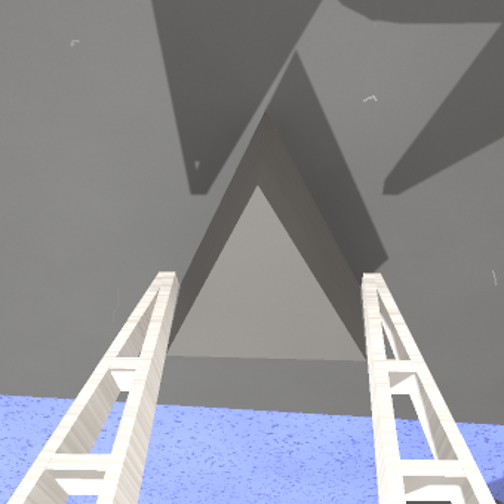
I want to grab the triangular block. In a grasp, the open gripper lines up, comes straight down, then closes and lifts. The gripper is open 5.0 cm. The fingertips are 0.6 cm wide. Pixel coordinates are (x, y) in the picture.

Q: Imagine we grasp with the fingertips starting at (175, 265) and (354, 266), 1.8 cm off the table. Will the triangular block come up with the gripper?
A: Yes.
